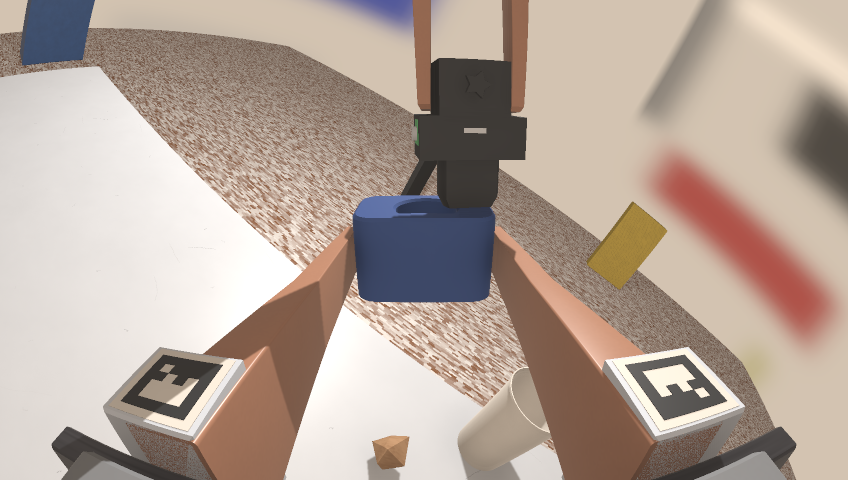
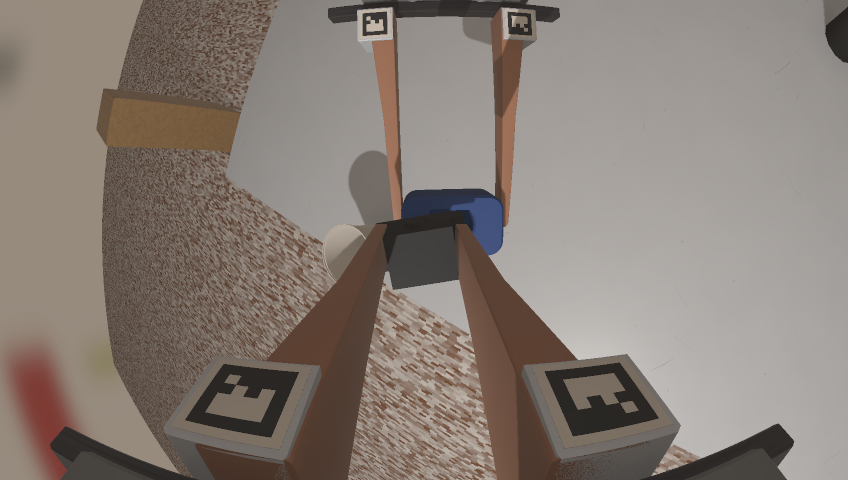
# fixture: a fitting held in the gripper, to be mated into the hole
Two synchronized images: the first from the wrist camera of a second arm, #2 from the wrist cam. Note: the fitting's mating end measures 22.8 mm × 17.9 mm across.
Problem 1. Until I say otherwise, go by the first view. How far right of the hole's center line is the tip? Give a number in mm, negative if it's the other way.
15

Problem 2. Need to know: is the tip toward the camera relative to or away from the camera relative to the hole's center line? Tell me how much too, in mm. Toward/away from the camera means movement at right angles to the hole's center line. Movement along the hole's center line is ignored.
2 mm away

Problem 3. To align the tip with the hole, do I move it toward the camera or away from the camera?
Toward

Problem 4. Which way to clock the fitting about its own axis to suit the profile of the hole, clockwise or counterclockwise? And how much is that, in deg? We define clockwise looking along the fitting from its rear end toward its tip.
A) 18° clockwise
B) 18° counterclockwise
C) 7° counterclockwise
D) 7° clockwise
D

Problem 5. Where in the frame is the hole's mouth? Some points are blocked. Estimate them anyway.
(426, 207)

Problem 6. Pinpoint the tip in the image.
(467, 203)

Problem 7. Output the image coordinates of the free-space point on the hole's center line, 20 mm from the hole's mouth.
(426, 154)

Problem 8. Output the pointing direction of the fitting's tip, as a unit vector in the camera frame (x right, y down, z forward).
[0.01, 0.93, 0.37]

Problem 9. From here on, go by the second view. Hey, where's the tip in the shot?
(420, 227)

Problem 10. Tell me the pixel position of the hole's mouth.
(451, 223)

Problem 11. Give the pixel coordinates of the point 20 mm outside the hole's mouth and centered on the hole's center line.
(455, 232)

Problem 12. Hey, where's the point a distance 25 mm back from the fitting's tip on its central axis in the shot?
(421, 239)

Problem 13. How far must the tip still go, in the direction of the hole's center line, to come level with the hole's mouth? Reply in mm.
1 mm

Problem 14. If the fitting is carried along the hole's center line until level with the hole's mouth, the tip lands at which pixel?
(420, 226)

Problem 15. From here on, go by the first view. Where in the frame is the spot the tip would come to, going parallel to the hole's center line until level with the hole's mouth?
(467, 206)

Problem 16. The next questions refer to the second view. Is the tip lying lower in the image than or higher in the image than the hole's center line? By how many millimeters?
2 mm lower

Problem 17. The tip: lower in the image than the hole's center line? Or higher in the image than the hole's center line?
Lower
